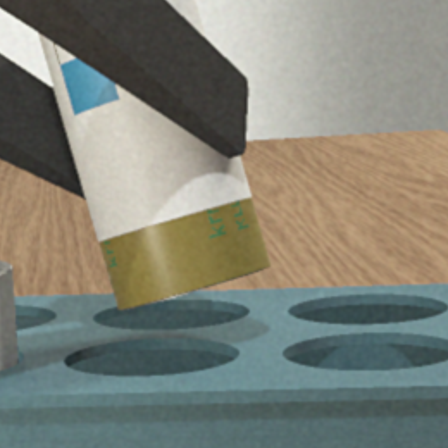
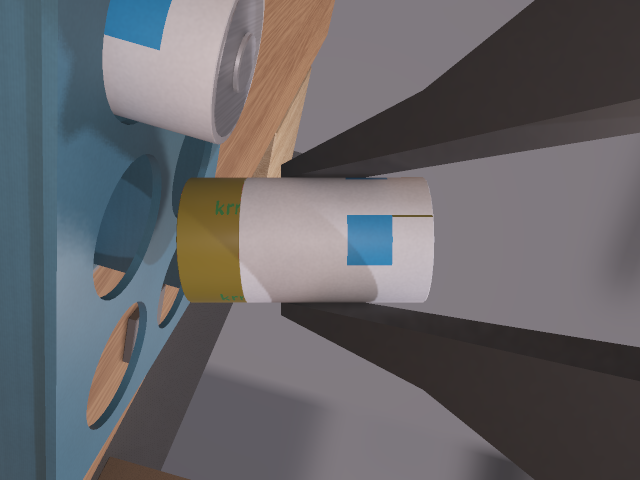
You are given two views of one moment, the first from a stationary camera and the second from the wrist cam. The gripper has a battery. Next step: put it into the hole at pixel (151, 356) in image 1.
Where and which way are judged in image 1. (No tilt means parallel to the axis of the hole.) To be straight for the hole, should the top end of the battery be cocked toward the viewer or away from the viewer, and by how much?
Toward the viewer, 9°
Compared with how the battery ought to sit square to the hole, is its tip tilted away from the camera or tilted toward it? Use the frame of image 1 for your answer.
Toward it
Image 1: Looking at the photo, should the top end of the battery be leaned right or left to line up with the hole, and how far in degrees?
Right, 13°
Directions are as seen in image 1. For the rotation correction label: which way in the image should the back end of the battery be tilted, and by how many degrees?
Right, 13°
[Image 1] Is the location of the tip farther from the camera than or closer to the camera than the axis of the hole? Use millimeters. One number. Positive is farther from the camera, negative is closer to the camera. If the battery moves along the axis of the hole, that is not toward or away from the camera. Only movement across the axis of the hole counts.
13.8
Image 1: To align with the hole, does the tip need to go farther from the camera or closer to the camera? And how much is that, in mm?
13.8 mm closer
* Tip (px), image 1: [195, 289]
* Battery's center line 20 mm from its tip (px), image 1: [168, 196]
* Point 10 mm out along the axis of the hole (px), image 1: [149, 307]
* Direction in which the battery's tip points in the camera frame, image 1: [0.28, 0.96, 0.07]
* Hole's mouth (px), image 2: [131, 227]
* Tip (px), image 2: [192, 239]
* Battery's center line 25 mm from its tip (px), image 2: [286, 239]
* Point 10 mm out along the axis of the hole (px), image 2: [172, 239]
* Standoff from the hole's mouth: 10.8 mm
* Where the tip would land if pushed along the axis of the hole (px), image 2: [153, 228]
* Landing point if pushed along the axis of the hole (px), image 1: [197, 340]
